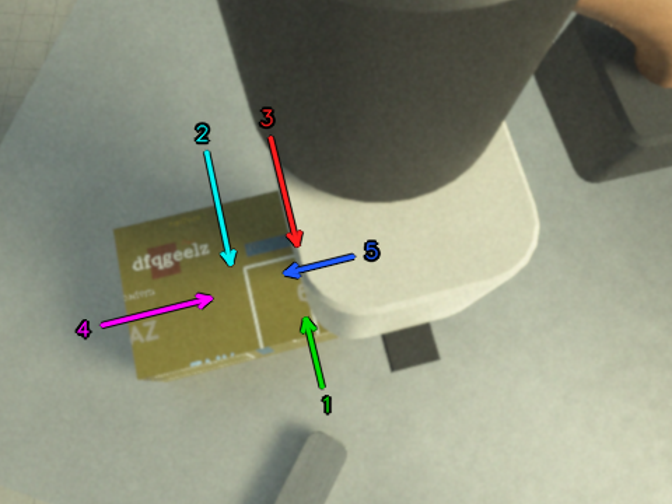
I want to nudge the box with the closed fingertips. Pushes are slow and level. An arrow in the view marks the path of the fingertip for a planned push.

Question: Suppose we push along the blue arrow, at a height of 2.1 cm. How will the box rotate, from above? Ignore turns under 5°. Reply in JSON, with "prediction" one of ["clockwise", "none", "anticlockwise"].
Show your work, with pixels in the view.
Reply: The push goes from (352, 256) to (286, 273).
In the view, it goes mostly left.
The center of mass is at (231, 286).
The push's line passes through the center of mass.
Pushing left, through the center of mass, slides it with almost no turn.
Answer: {"prediction": "none"}
